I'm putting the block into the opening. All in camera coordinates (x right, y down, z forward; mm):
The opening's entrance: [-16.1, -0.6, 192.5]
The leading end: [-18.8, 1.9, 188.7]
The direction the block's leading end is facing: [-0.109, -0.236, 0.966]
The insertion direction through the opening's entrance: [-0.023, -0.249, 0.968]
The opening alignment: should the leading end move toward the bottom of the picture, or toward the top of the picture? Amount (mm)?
up, 1.4 mm
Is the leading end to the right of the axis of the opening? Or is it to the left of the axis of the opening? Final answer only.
left
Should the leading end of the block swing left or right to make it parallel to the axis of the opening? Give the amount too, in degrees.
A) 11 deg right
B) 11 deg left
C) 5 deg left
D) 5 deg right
D
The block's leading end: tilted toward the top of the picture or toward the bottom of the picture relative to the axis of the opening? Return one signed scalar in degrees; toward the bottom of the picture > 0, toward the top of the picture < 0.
1
